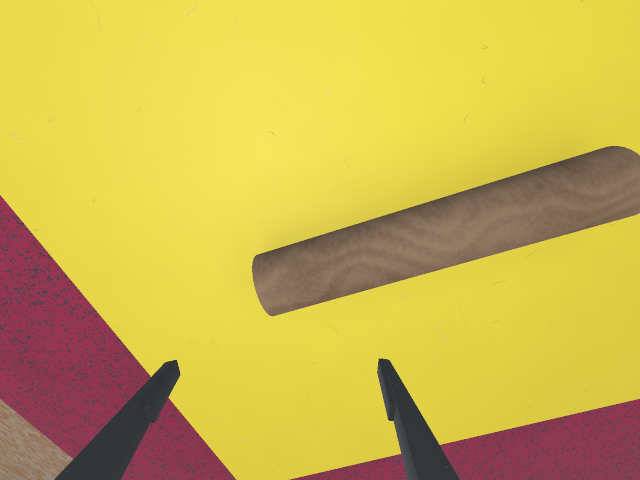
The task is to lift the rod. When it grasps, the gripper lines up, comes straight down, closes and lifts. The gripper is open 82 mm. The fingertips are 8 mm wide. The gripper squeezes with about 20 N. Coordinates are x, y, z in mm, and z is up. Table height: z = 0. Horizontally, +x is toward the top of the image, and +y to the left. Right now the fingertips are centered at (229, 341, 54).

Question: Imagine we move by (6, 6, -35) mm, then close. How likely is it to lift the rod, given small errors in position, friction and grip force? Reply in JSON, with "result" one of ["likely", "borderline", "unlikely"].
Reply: {"result": "unlikely"}
